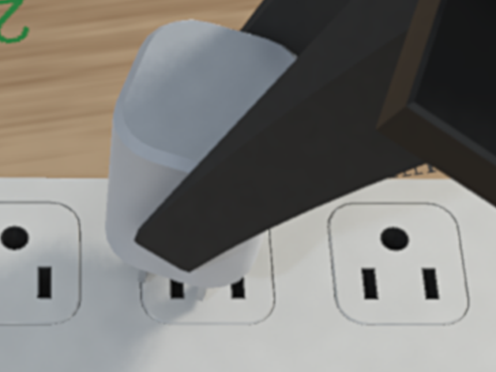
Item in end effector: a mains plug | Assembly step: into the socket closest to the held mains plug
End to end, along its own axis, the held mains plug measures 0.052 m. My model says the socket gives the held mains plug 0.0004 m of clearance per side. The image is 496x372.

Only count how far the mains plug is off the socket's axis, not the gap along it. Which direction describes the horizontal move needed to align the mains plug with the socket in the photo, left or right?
Right
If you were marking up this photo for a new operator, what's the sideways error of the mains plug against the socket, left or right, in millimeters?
Left, 4.9 mm
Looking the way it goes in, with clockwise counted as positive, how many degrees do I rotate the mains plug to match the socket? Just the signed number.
-20
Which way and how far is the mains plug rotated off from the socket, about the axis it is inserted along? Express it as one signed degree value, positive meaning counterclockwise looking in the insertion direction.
-20°
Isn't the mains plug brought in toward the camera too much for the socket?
Yes
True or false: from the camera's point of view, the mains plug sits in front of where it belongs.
True
